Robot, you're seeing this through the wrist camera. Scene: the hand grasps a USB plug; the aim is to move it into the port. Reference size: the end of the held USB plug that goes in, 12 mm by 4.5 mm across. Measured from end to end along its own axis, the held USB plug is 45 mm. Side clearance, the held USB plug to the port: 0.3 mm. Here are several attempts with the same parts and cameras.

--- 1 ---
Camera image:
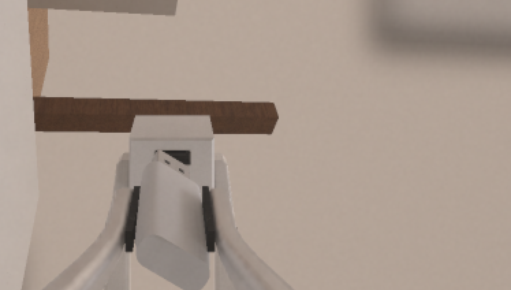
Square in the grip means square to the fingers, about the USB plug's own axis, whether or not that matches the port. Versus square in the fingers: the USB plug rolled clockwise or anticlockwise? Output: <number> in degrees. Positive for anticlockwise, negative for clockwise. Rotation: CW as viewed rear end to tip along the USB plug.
-32

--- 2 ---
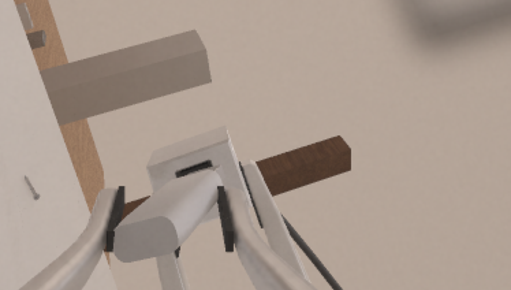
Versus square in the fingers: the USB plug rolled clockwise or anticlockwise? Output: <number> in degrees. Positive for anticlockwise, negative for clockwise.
+20

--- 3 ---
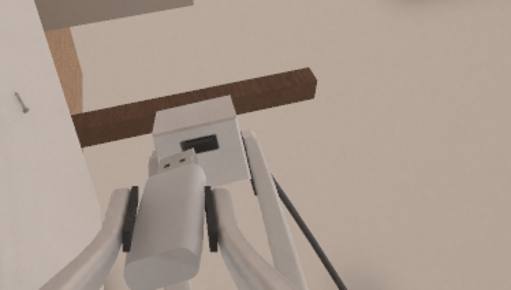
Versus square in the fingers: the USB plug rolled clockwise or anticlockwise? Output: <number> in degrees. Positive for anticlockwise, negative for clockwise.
+22

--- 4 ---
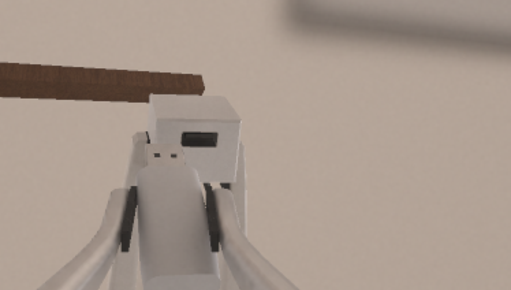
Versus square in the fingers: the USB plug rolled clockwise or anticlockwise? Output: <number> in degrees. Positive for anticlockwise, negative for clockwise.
-7

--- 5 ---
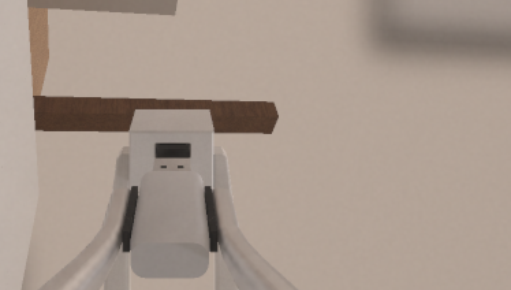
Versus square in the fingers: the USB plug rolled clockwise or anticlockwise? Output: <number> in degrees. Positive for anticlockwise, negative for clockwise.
0

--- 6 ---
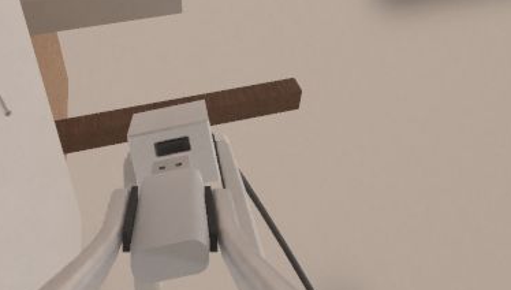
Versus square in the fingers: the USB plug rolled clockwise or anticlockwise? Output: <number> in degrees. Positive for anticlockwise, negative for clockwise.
+12

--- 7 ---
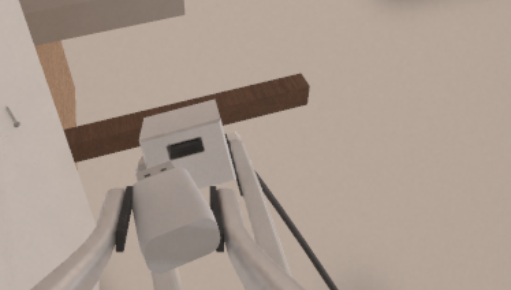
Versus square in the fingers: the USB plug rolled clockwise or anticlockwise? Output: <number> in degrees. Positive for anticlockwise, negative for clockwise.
+15

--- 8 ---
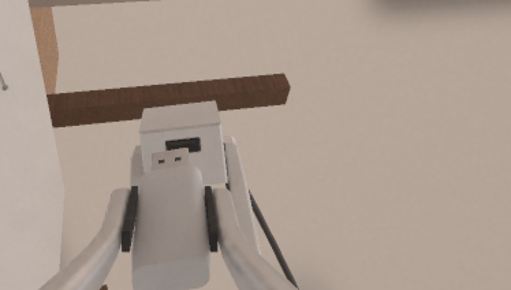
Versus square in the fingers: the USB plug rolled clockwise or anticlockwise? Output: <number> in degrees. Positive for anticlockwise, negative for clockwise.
+9
